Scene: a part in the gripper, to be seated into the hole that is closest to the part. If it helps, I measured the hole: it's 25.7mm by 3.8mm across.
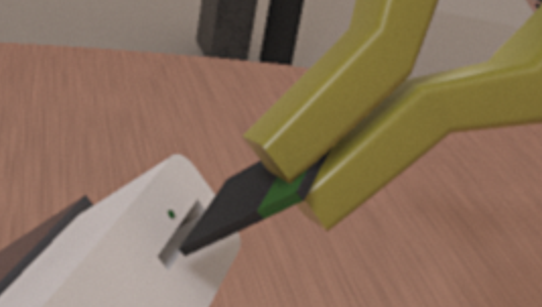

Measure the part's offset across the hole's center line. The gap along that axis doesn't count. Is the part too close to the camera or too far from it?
Too far
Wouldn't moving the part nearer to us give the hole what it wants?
Yes
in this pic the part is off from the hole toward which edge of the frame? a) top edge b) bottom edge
a
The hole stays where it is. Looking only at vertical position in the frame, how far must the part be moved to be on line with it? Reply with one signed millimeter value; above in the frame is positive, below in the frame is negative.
-1 mm
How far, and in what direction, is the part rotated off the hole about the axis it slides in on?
4 degrees counterclockwise
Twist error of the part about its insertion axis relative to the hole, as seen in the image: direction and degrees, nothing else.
counterclockwise 4°
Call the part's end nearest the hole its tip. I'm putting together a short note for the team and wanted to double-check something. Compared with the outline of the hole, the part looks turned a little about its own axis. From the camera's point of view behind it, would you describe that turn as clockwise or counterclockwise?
Counterclockwise
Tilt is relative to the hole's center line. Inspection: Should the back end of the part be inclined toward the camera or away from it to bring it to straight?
The back end should be inclined 14° away from the camera.
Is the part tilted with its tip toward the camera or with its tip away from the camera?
It's tilted 14° with its tip away from the camera.
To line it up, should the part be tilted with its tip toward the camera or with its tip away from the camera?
Tilt it 14° with its tip toward the camera.
